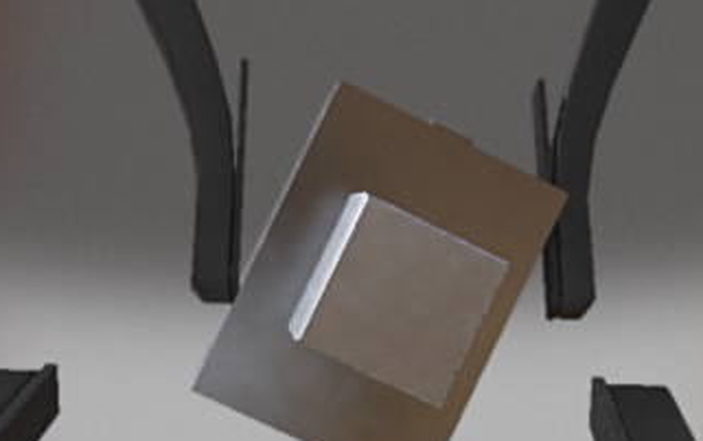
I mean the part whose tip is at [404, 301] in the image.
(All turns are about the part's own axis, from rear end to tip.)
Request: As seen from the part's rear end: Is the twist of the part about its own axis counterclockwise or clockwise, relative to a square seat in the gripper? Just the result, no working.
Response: counterclockwise
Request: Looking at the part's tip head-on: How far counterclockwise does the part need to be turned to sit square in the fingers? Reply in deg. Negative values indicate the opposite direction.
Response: +23
